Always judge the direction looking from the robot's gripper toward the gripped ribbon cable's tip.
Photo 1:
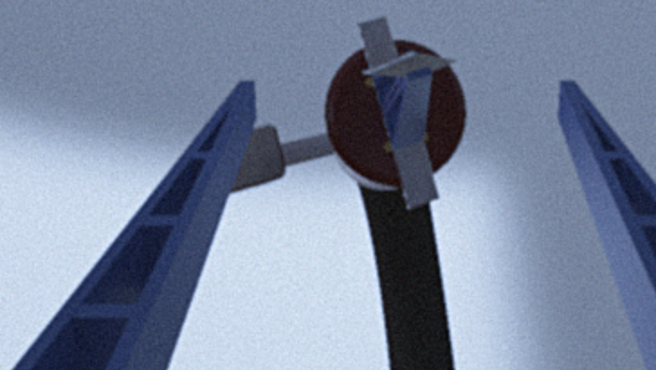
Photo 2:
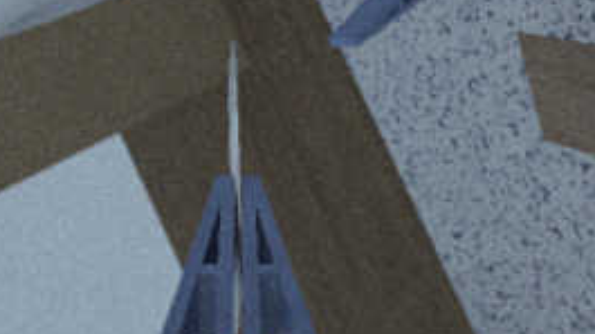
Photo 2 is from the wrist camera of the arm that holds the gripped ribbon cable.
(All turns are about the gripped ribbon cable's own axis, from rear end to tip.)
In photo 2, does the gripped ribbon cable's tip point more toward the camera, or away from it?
Away
